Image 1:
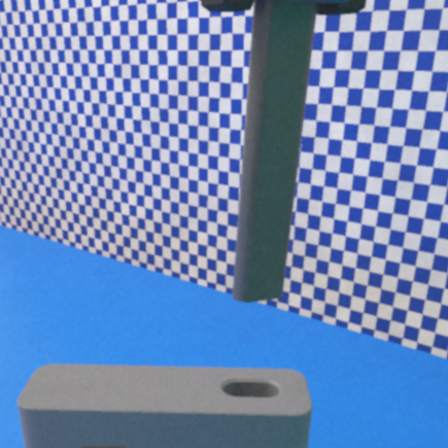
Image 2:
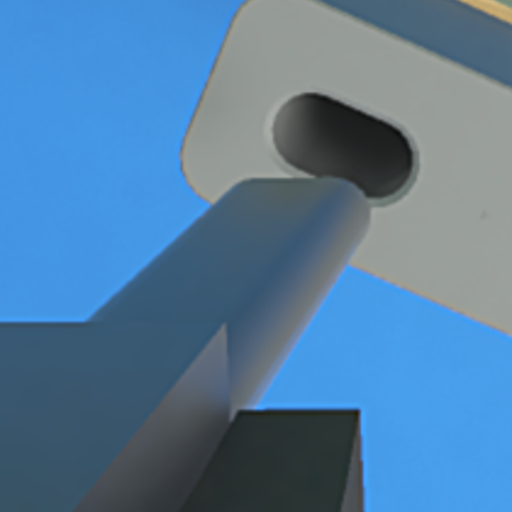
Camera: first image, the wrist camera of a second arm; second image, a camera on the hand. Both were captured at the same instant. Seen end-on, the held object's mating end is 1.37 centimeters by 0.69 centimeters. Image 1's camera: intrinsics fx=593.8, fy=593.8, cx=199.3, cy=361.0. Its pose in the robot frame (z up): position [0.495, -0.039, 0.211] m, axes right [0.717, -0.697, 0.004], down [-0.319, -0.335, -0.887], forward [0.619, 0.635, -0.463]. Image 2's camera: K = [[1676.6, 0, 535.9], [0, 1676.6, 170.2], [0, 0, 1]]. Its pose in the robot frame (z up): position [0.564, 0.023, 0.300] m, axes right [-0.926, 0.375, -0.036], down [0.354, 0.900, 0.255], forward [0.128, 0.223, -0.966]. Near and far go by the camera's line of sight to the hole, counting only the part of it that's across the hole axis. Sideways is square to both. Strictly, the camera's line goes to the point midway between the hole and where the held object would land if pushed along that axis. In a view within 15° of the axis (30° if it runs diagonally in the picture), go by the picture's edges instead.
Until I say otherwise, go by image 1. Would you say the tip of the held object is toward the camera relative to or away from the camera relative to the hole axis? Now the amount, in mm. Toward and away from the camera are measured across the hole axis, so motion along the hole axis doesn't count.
1 mm toward
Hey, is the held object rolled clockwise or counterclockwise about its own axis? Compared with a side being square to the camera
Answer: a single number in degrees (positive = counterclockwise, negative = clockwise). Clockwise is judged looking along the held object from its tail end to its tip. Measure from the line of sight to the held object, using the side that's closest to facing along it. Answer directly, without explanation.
30
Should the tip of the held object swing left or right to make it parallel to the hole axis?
Right
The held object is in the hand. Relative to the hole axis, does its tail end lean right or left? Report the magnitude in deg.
2° right
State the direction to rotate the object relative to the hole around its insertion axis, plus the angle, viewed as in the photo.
clockwise, 25°
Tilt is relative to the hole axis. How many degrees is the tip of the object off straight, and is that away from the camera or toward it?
2°, away from the camera
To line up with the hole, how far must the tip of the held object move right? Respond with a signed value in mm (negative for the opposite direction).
0
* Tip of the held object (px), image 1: (257, 295)
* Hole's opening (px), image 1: (251, 387)
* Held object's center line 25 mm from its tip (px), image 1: (267, 196)
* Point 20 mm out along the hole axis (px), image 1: (254, 321)
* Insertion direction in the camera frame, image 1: [0.00, 0.89, 0.46]
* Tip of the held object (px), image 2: (295, 214)
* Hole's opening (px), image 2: (341, 148)
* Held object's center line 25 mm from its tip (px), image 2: (231, 290)
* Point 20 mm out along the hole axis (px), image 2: (310, 199)
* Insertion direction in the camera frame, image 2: [0.04, -0.26, 0.97]
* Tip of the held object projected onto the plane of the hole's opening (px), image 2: (341, 142)
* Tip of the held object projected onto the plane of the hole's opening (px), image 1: (252, 388)
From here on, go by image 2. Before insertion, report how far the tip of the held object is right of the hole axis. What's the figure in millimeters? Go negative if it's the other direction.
0
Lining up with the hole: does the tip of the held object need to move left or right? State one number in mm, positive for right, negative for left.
0
